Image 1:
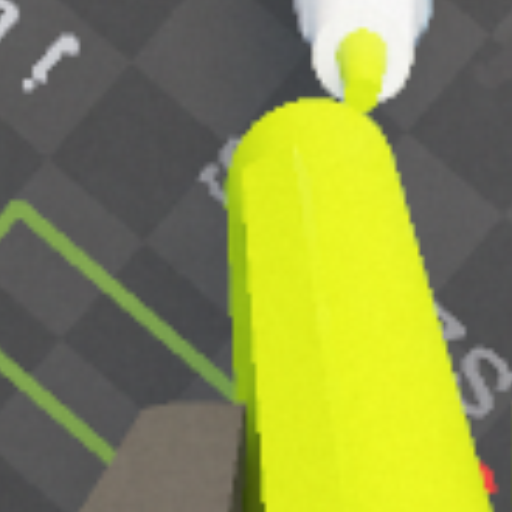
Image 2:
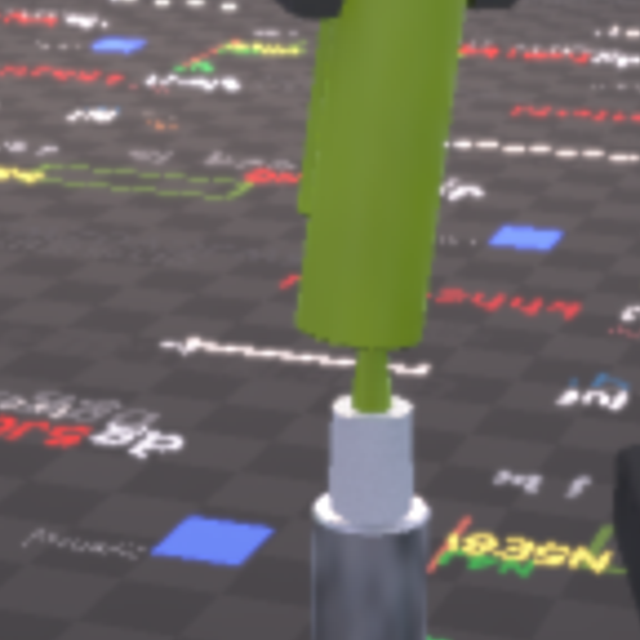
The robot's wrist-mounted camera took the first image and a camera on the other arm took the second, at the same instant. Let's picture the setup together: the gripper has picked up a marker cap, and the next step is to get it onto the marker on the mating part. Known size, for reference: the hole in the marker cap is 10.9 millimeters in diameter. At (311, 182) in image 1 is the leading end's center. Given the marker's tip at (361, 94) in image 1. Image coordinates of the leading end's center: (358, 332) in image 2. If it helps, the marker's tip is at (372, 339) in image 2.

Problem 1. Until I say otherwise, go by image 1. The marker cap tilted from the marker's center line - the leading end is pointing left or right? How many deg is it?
left, 7°
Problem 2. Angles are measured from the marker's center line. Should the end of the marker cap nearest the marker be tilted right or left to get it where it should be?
right
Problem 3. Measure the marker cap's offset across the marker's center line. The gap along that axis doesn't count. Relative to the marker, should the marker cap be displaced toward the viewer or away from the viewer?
Toward the viewer
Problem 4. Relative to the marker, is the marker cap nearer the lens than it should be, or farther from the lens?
Farther
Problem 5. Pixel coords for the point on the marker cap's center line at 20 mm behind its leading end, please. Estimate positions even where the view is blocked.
(333, 324)
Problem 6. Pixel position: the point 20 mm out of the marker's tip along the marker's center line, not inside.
(359, 215)
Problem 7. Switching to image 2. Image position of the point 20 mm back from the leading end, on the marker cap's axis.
(380, 158)
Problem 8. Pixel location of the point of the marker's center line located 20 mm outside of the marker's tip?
(374, 170)
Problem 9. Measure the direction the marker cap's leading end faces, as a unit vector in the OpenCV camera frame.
[-0.12, 0.99, 0.12]
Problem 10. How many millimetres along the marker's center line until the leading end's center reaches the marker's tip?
3.0 mm
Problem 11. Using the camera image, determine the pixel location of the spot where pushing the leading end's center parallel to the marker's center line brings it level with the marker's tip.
(358, 358)
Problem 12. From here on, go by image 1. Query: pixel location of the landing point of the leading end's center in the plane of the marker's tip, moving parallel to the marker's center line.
(312, 164)
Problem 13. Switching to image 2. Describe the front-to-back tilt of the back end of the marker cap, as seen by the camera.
Leaning away from the camera
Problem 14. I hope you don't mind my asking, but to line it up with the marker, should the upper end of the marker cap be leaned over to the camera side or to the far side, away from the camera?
Camera side
